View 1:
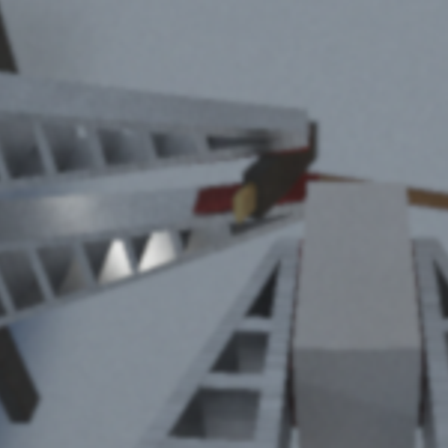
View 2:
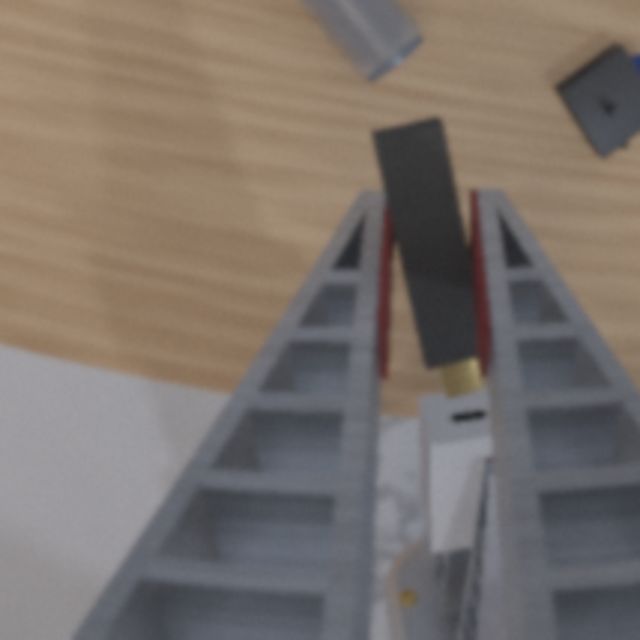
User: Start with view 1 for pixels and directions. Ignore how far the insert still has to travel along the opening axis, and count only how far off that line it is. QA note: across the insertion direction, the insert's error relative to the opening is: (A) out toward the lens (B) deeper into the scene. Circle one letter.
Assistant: B

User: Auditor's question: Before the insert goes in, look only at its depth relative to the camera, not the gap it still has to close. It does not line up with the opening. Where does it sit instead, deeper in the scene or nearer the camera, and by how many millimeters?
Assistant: Deeper in the scene, 7.5 mm

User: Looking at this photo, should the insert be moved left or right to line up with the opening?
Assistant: It should be moved right.

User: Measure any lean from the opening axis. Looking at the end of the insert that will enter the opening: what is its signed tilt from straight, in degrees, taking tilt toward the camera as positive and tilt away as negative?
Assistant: 6.1°

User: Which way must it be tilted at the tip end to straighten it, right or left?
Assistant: right

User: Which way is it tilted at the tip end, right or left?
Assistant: left
